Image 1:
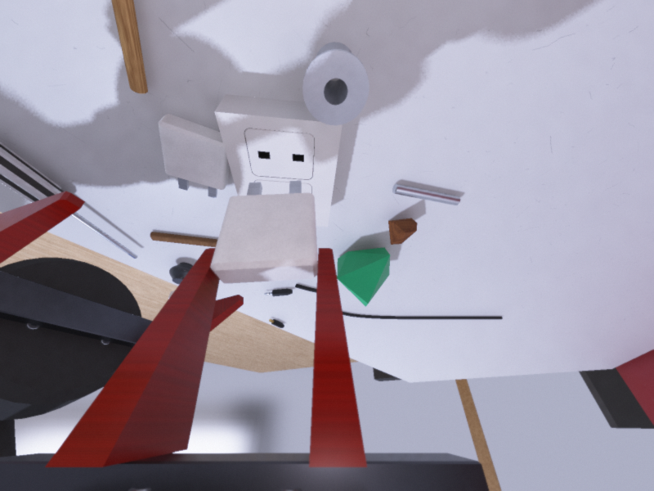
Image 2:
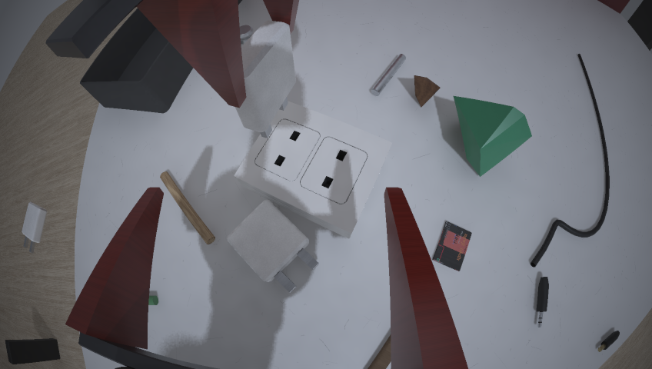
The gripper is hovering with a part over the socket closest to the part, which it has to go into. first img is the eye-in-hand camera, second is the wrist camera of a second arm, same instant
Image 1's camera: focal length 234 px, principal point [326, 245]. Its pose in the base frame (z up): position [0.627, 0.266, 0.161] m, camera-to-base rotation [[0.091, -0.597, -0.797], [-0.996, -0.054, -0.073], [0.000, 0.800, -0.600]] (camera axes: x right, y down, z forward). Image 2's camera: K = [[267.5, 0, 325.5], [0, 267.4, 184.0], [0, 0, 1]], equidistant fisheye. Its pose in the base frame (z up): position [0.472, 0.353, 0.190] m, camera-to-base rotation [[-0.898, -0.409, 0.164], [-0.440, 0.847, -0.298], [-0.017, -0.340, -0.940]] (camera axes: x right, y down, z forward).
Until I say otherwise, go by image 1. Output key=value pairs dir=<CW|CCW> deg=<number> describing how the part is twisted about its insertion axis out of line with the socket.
dir=CCW deg=5

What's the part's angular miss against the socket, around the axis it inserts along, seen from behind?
5 degrees counterclockwise

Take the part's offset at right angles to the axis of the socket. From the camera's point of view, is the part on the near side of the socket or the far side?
The near side.

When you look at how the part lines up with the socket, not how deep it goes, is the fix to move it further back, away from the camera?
Yes

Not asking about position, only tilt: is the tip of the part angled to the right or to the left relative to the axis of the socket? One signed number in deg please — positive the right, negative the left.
-3

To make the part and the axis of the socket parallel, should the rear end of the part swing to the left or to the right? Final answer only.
Left

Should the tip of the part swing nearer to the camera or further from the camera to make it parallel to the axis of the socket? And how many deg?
2° nearer

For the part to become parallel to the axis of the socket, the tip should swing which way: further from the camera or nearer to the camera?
Nearer
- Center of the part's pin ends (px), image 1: [276, 183]
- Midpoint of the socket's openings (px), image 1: [281, 156]
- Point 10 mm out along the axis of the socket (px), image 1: [279, 165]
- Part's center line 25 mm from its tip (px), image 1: [272, 216]
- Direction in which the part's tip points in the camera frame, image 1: [-0.07, -0.79, 0.61]
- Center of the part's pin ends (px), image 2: [275, 119]
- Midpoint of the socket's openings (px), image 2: [287, 147]
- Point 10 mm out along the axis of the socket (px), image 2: [285, 141]
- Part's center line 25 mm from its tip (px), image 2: [268, 91]
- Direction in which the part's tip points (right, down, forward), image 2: [0.00, 0.40, 0.92]
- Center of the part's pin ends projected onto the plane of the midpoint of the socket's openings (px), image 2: [283, 144]
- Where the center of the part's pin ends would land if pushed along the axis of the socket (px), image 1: [282, 151]

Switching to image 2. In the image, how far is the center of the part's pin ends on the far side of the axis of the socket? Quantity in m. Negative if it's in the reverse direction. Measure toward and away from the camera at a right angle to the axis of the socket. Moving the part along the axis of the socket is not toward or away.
0.004

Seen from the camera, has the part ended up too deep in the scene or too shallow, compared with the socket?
Too deep
